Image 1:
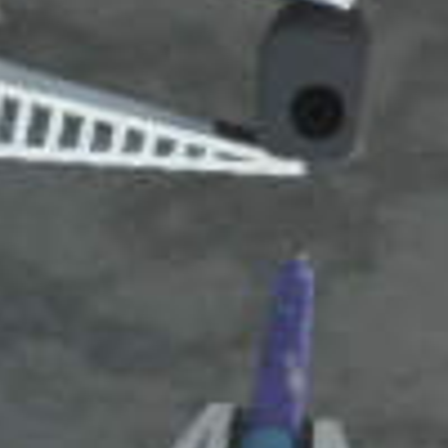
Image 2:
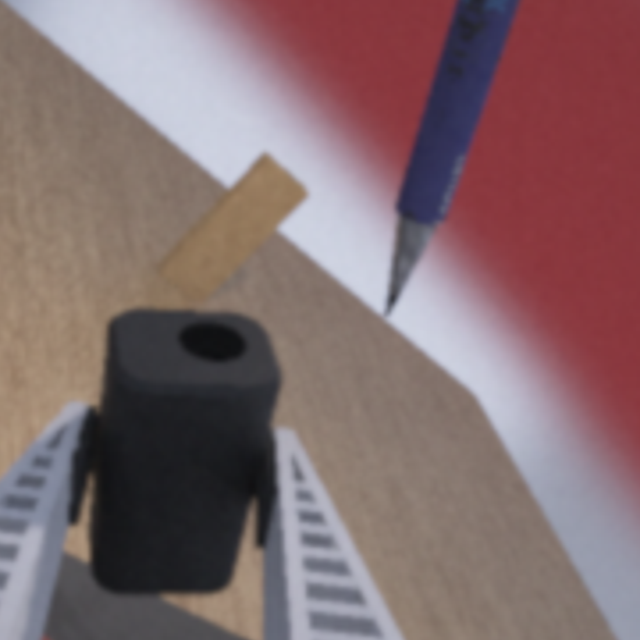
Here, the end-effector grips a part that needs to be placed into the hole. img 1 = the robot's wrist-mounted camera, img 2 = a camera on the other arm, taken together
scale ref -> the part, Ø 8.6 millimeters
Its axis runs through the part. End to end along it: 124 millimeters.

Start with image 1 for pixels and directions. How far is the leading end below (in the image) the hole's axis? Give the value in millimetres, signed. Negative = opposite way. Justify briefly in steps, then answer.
Leading end at (298, 252), hole at (317, 112)
Gap along the axis ≈ 8.1 mm
Pushed straight in, it lands at (299, 243)
Its miss has a component of 130.5 px down in the image
Scale that way ≈ 4.36 px/mm
Offset = 130.5 / 4.36 = 29.9 mm
So: +29.9
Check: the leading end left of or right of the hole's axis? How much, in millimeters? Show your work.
Leading end at (298, 252), hole at (317, 112)
Gap along the axis ≈ 8.1 mm
Pushed straight in, it lands at (299, 243)
Its miss has a component of 18.4 px left
Scale that way ≈ 4.32 px/mm
Offset = 18.4 / 4.32 = 4.3 mm
So: left, 4.3 mm
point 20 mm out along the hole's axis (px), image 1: (315, 128)
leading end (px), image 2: (386, 315)
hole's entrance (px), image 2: (212, 341)
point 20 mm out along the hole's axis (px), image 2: (231, 241)
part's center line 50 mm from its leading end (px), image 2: (481, 21)
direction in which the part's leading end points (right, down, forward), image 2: [-0.13, 0.72, 0.68]
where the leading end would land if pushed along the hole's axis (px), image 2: (374, 353)
